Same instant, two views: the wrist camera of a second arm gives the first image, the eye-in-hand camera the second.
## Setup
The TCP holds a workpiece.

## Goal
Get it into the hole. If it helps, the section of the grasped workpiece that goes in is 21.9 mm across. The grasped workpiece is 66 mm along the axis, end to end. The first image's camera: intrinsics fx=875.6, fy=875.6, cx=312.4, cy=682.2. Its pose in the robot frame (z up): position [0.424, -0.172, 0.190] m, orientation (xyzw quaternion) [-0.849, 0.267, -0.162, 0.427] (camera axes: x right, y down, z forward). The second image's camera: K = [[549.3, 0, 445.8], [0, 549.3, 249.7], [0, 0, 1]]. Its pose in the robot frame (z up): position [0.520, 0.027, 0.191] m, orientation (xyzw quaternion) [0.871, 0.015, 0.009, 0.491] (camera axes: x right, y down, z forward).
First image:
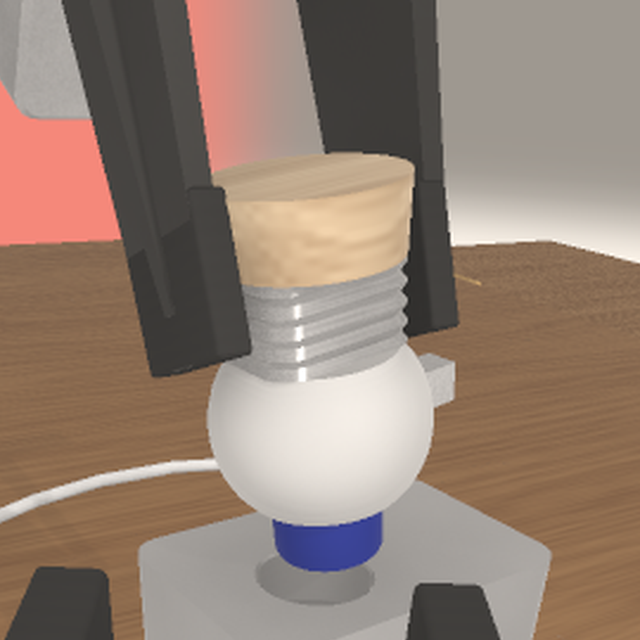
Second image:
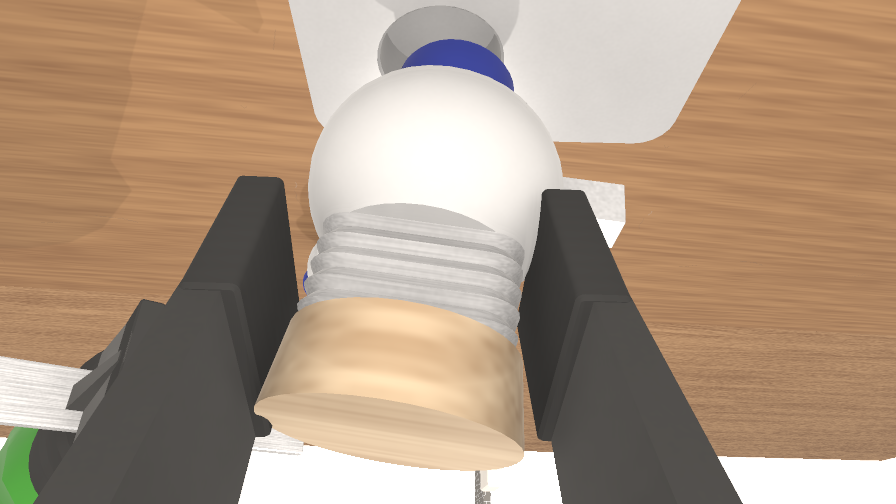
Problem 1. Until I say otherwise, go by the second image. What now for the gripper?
Tilt the workpiece's tail end 8° to the right, pivoting on its tip. Move the workpiece 3 mm to the left. Then push it straight in.
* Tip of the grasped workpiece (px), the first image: [329, 543]
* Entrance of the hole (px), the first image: [315, 574]
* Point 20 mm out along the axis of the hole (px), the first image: [320, 483]
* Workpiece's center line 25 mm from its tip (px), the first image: [321, 426]
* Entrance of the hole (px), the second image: [440, 62]
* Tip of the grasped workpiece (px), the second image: [456, 86]
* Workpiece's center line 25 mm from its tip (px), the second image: [437, 188]
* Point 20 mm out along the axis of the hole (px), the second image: [440, 138]
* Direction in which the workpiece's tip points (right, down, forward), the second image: [0.14, -0.84, 0.53]
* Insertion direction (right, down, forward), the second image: [0.00, -0.86, 0.52]
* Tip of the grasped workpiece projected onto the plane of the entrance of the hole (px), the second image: [456, 63]
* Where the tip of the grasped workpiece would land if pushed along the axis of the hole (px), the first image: [327, 571]
